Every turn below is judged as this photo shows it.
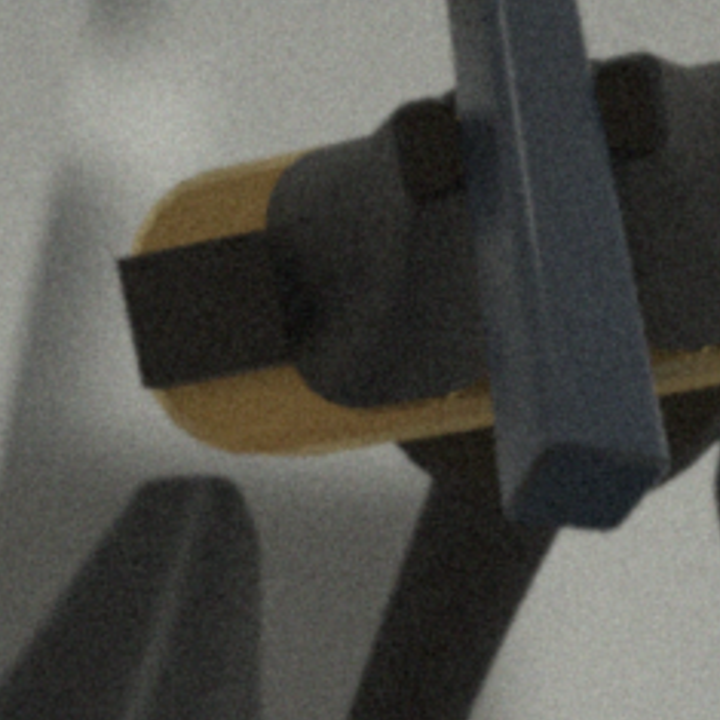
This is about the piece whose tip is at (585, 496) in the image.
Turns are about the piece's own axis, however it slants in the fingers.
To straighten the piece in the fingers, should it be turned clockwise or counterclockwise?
counterclockwise
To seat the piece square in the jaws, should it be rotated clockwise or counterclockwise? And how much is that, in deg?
counterclockwise, 29 deg
